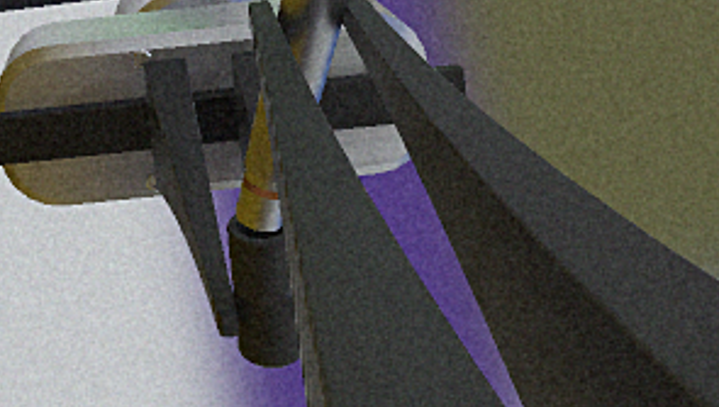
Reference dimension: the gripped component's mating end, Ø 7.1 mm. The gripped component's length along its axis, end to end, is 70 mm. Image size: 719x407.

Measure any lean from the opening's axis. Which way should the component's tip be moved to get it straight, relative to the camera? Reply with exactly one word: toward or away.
away
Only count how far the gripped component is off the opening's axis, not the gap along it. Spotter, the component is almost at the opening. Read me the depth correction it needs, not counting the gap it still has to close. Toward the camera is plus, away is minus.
-12.1 mm
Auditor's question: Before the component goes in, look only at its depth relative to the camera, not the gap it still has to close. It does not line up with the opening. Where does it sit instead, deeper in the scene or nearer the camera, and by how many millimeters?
Nearer the camera, 12.1 mm
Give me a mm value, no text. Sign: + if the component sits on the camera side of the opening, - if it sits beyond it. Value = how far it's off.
12.1
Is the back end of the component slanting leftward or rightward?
It slants rightward.
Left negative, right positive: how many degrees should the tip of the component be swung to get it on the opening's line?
17°
